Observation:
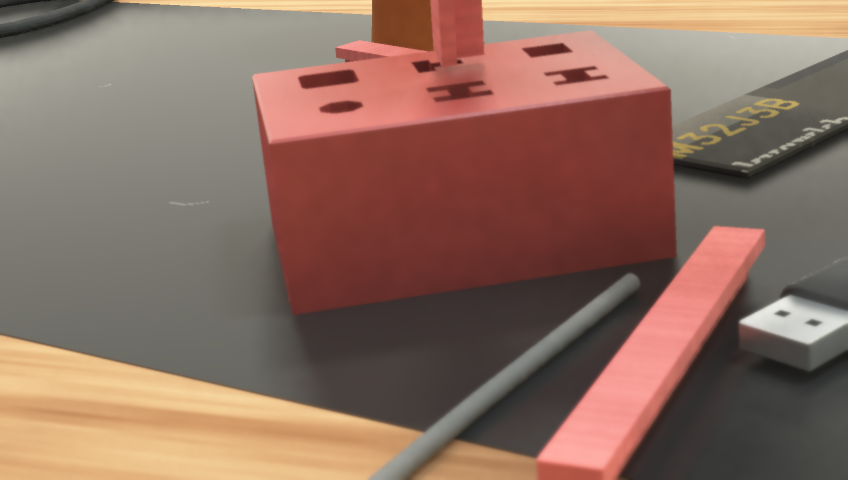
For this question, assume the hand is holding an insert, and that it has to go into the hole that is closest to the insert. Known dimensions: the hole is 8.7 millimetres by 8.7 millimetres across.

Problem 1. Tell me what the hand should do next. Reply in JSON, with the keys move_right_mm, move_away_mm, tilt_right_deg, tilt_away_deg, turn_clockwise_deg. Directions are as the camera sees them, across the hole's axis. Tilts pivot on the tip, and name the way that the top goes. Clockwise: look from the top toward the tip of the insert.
{"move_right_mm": -4.0, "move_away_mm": 2.2, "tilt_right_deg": -2, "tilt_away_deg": 11, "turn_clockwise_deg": 0}
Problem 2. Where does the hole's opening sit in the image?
x=438, y=64
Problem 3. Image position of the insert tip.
x=460, y=54
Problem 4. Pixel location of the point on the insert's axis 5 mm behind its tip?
x=458, y=28
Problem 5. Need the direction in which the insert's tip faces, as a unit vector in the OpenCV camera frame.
[0.06, 0.85, 0.52]
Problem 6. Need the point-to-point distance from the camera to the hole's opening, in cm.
27.2 cm
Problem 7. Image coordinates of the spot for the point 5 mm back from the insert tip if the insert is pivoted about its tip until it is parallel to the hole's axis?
x=457, y=27
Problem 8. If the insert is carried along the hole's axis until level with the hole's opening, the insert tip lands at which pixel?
x=461, y=65
